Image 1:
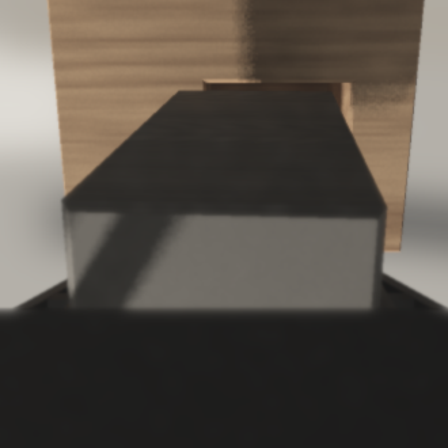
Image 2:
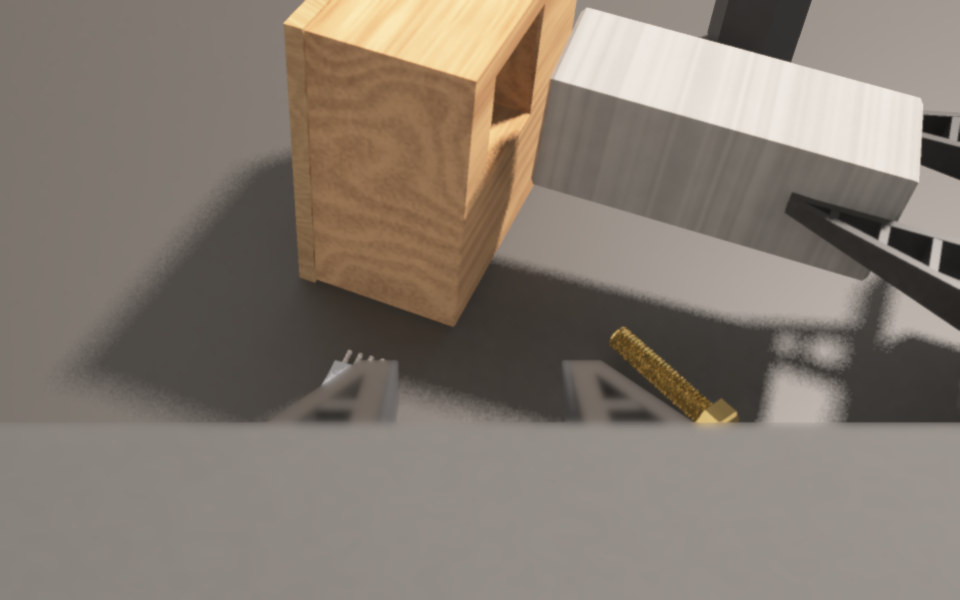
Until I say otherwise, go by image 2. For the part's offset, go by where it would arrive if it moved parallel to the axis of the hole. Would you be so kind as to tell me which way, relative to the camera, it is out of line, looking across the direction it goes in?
Away from the camera
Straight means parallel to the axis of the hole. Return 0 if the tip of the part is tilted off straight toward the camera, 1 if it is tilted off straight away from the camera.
0
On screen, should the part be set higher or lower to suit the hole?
lower
